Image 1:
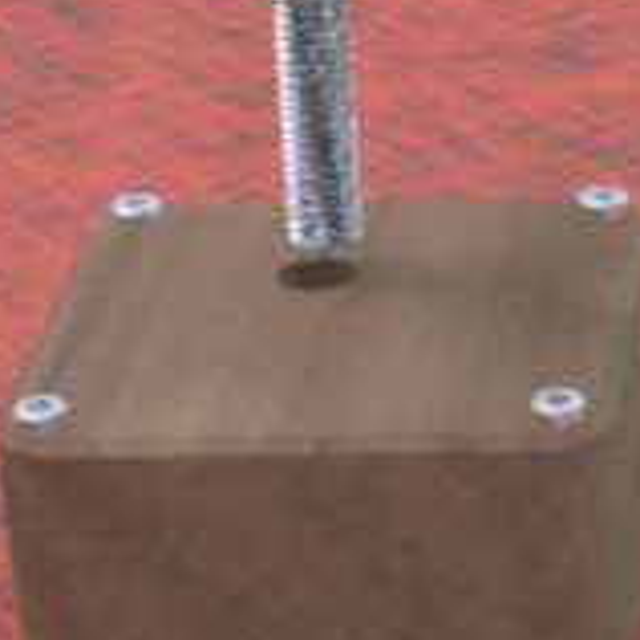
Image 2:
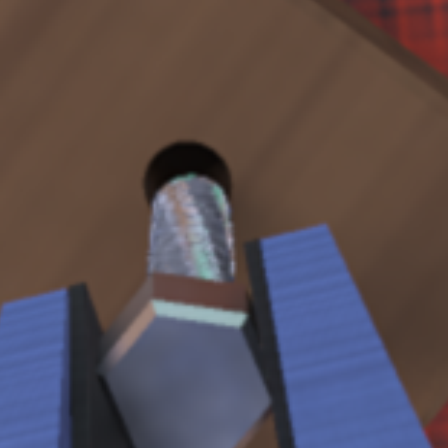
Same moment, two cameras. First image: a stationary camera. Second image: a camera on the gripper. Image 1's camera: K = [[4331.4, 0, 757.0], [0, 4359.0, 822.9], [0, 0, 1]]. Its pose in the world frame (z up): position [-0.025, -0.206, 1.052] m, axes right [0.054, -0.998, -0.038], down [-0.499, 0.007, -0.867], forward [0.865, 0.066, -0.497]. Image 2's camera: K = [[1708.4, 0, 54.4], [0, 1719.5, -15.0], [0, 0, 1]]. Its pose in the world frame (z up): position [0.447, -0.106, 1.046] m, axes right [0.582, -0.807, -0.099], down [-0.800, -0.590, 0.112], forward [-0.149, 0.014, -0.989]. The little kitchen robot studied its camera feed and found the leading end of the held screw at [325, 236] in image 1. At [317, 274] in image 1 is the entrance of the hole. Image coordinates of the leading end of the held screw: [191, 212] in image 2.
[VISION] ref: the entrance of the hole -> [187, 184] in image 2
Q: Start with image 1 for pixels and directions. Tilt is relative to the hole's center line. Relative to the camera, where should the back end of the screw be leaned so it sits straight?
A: Away from the camera

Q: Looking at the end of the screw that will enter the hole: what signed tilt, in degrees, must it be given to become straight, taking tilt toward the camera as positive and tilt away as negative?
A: 2°

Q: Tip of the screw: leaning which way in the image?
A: Left

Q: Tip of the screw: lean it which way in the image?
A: Right

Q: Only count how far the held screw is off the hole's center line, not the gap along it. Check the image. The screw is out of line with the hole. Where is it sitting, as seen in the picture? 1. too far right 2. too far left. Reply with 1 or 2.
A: 1

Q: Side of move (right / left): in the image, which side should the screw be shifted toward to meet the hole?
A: Left

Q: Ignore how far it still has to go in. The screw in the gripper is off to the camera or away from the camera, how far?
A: To the camera, 1 mm.

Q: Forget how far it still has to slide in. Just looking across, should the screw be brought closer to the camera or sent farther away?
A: farther away
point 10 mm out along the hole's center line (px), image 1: [309, 187]
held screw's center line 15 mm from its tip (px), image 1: [317, 105]
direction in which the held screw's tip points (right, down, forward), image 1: [0.00, 0.85, 0.53]
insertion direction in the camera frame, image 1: [0.04, 0.87, 0.50]
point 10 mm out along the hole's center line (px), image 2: [185, 207]
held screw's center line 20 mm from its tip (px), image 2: [190, 277]
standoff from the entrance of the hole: 5 mm
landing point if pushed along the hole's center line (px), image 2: [192, 200]
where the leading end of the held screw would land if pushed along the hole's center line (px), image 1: [329, 277]
